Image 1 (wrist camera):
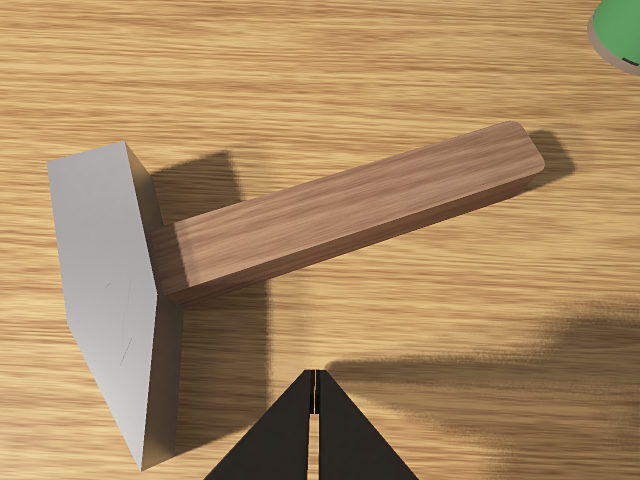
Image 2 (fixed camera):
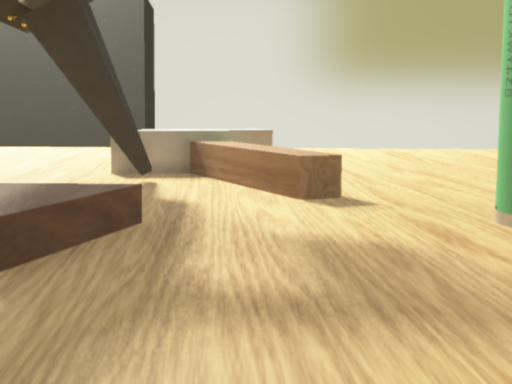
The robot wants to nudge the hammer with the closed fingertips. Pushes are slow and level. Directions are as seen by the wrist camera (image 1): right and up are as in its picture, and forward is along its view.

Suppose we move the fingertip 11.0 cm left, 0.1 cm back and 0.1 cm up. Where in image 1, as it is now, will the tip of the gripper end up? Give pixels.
(5, 376)

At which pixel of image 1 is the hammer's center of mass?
(144, 265)

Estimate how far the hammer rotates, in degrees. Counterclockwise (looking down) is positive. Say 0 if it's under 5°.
-55
